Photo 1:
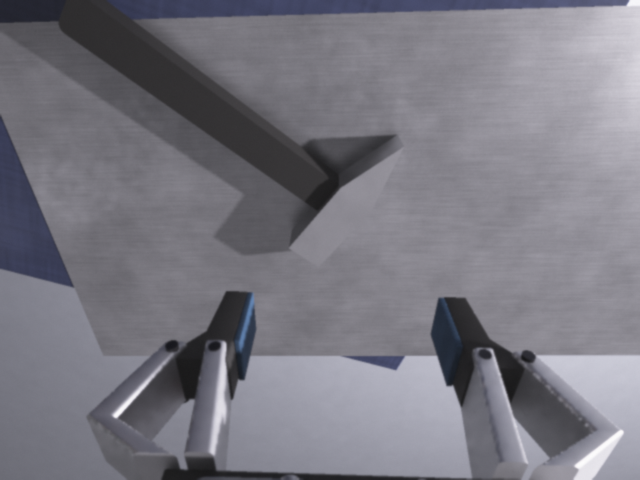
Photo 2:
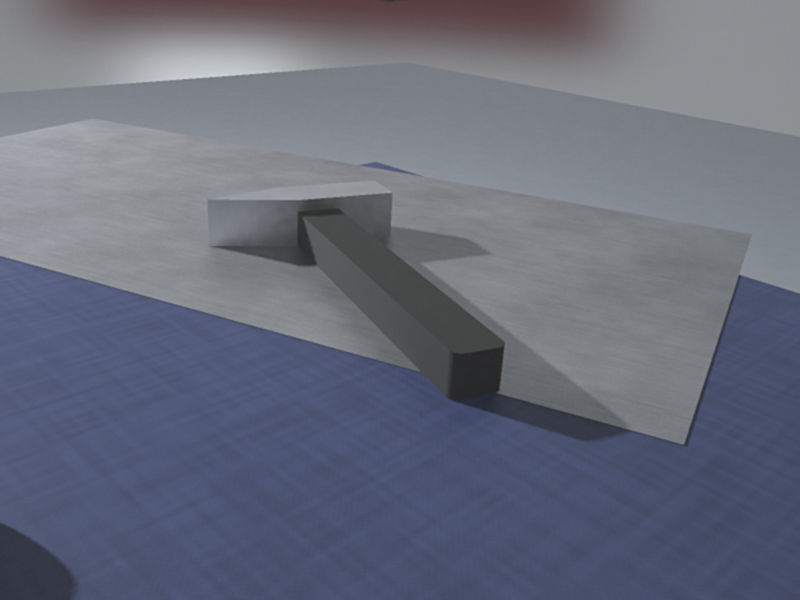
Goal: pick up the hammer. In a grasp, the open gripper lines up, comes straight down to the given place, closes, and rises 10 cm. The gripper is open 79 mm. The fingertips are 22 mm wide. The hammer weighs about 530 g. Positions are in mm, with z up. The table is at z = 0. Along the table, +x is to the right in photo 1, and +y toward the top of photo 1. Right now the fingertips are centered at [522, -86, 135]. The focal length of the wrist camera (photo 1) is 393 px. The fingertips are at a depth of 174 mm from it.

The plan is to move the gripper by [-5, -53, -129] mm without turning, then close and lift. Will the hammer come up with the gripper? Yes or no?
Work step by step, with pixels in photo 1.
Open fingertips: [280, 254] and [380, 257]
Their height above the table: 6 mm
Way in: clear.
The fingers overlap it by 21 mm from their tips.
They meet a corner or a slope.
That's too steep for friction to hold.
Answer: No
